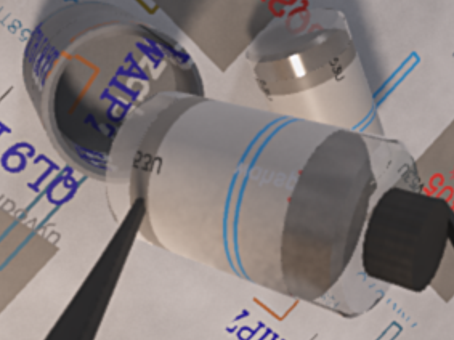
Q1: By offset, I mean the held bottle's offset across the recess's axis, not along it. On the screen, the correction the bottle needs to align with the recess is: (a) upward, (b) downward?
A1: (a) upward

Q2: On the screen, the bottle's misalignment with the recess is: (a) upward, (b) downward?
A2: (b) downward

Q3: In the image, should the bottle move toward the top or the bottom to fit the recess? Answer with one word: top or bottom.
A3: top

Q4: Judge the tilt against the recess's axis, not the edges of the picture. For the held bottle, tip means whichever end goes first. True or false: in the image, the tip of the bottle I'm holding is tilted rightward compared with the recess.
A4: False
